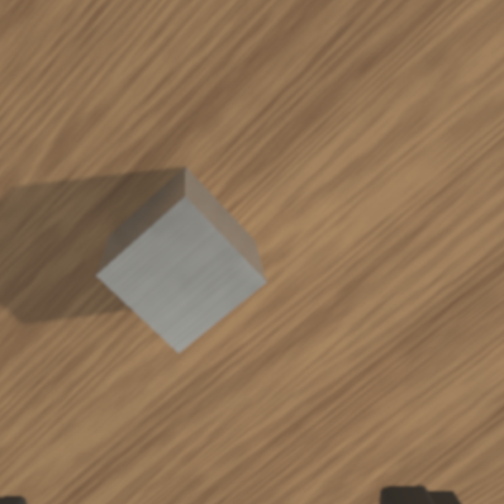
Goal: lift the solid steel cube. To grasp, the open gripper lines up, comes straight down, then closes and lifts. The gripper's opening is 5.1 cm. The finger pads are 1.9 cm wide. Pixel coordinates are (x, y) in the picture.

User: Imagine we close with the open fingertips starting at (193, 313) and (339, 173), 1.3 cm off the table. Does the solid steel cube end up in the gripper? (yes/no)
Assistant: no
